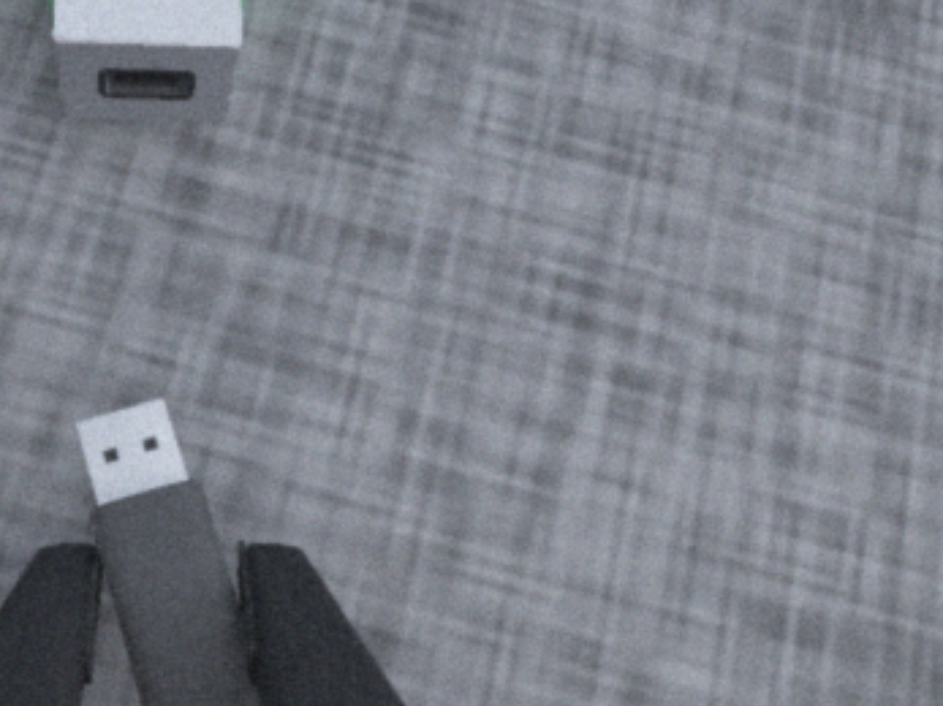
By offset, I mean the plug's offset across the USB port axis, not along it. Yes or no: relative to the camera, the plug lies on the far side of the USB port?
No
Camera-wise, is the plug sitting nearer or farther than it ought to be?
nearer
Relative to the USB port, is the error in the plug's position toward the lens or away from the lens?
Toward the lens
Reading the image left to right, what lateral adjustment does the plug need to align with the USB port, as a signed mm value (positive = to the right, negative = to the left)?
+3.3 mm
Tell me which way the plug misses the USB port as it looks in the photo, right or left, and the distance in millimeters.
Left, 3.3 millimeters
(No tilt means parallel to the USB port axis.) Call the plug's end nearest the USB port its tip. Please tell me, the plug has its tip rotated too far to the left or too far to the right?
Too far to the left.
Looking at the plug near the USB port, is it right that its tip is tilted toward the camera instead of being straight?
No
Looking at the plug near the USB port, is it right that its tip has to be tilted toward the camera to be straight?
Yes
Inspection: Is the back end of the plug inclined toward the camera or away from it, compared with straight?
The back end is inclined 3.1° toward the camera.
